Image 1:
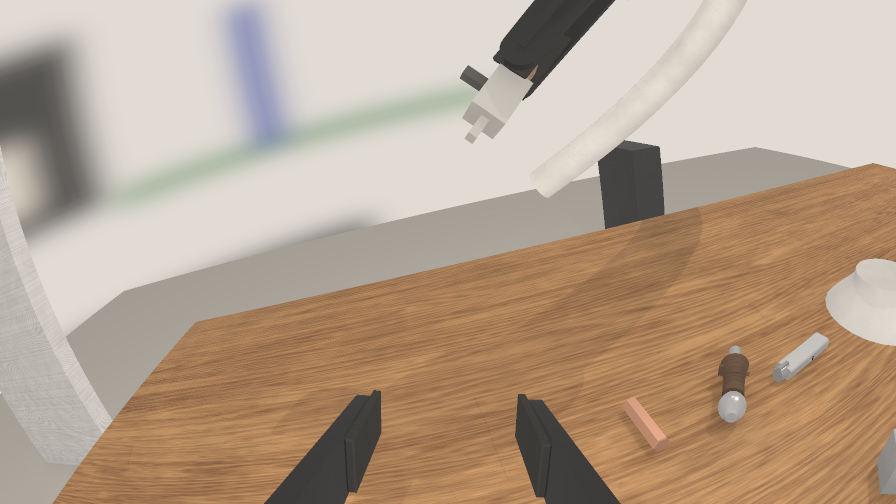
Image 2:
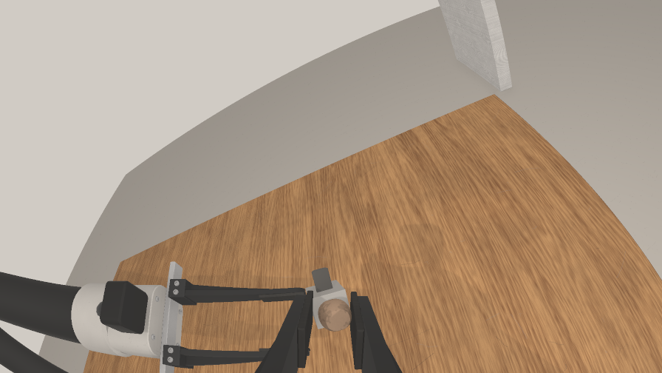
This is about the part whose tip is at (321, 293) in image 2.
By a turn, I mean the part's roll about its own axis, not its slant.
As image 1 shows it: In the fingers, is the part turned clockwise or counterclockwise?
clockwise

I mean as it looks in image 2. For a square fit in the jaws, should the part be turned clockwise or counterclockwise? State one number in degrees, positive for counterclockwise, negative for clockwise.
-16

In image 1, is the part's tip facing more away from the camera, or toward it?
toward

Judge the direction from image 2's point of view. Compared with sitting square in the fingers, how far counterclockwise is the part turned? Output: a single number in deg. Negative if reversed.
+16

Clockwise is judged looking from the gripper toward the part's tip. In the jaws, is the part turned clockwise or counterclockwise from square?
counterclockwise
